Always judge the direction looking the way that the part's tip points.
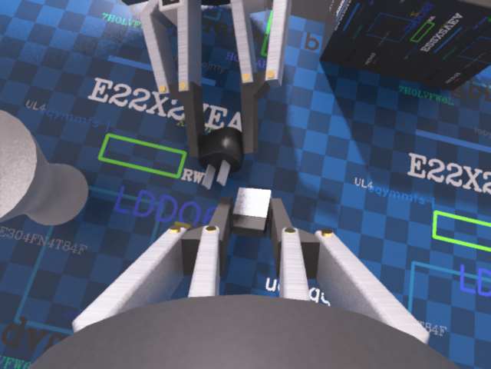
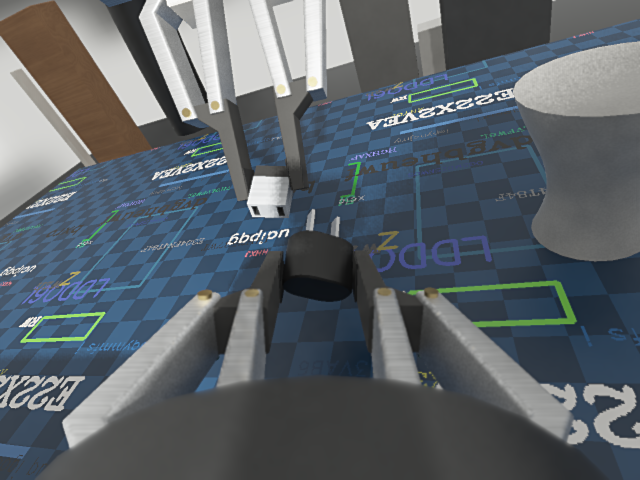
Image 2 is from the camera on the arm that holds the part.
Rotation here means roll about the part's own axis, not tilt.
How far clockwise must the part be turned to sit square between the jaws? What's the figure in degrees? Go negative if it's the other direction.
-22

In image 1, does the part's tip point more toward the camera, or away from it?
Toward
